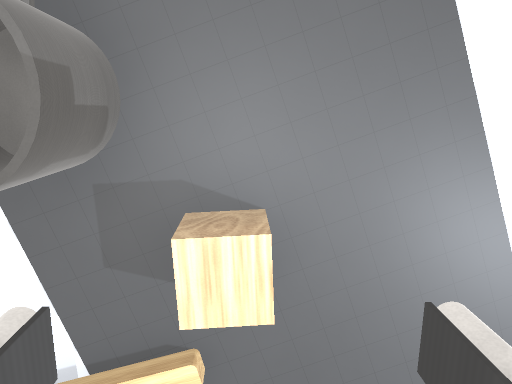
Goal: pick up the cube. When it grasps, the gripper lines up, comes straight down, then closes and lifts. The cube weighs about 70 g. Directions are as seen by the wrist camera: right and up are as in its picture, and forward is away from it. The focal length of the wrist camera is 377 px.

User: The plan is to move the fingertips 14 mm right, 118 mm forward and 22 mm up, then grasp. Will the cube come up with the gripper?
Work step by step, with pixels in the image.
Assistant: Open fingertips: [188, 222] and [356, 221]
Their height above the table: 15 mm
Way in: a finger hits the cube at [173, 259].
Answer: No

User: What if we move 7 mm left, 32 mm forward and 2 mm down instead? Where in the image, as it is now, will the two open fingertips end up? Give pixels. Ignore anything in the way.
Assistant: [83, 310] and [360, 307]

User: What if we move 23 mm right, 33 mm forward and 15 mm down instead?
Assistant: [172, 346] and [445, 342]

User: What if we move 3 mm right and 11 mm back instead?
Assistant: [40, 361] and [450, 354]

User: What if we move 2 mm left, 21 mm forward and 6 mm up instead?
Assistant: [84, 295] and [386, 292]
